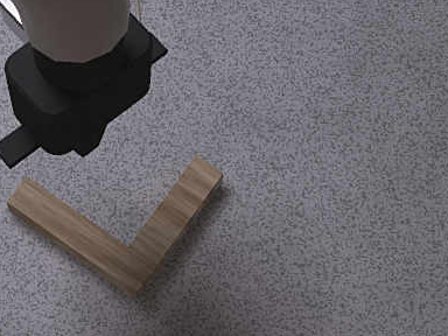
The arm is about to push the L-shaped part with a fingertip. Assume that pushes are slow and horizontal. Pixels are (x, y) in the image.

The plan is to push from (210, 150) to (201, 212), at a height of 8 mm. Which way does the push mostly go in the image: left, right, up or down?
down

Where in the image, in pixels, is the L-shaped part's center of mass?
(121, 227)

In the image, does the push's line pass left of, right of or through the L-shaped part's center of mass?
Right of it

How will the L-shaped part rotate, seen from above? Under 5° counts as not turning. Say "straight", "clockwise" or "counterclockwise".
clockwise
